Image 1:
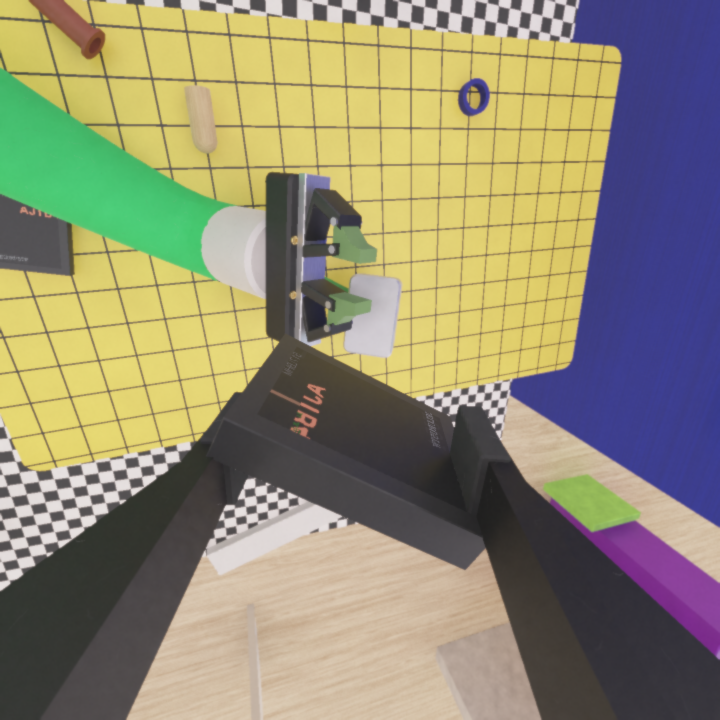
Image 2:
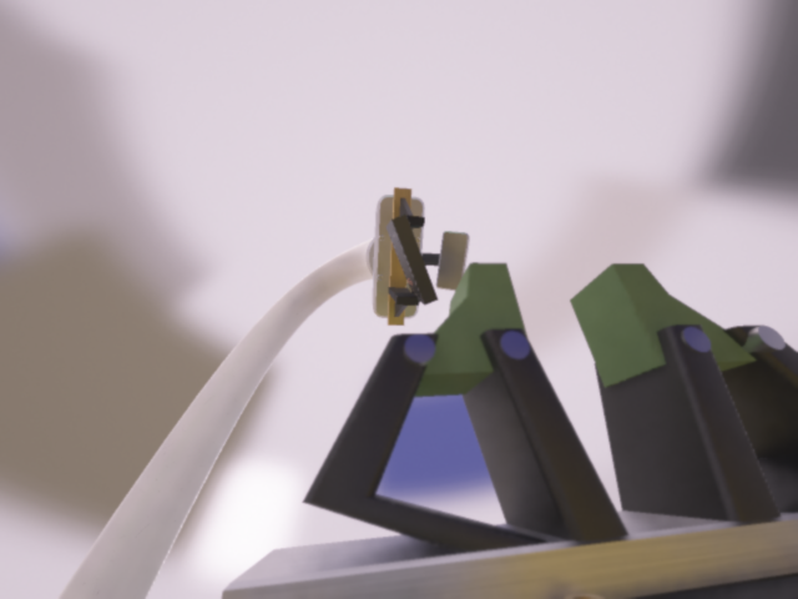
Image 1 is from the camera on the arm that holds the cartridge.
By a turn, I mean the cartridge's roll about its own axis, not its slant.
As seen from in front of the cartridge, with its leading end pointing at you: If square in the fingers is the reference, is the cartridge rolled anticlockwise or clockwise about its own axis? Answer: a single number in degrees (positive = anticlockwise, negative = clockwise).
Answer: +25
